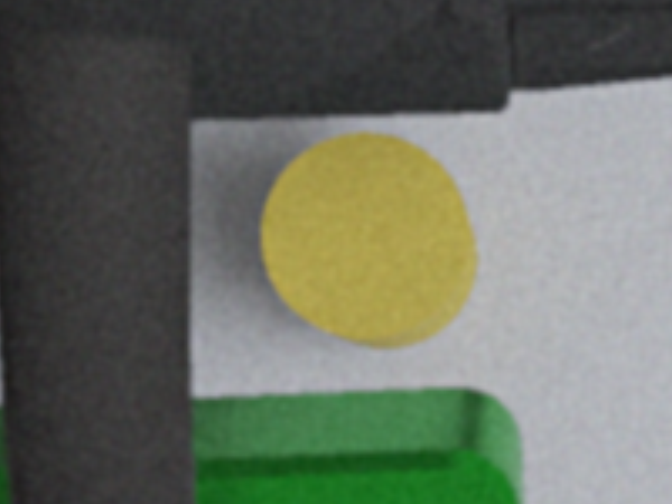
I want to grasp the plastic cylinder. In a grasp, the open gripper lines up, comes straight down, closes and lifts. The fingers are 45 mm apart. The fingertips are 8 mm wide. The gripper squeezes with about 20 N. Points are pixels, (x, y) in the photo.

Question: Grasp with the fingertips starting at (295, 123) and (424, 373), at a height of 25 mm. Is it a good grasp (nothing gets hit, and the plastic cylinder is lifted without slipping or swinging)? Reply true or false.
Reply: true
